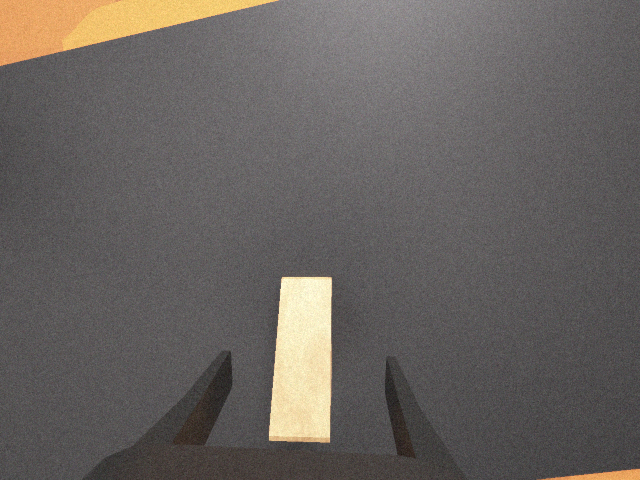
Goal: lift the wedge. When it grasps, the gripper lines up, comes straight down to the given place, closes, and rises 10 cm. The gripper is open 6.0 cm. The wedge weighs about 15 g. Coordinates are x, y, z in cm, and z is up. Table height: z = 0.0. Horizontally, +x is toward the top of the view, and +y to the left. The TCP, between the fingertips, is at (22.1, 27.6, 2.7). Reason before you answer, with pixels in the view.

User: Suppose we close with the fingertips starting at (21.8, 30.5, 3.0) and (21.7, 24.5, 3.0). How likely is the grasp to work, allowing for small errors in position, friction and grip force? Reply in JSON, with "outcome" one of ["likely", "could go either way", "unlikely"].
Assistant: Open fingertips: (233, 380) and (389, 386)
Their height above the table: 3.0 cm
Way in: clear.
The fingers overlap it by 0.6 cm from their tips.
Width at the pads: 2.2 cm
Once gripped, the pads press on it head-on.
Weight: about 15 g
Center of mass: (305, 357), 0.6 cm horizontally from the middle of where it's gripped
The pads can hold that.
Answer: {"outcome": "likely"}
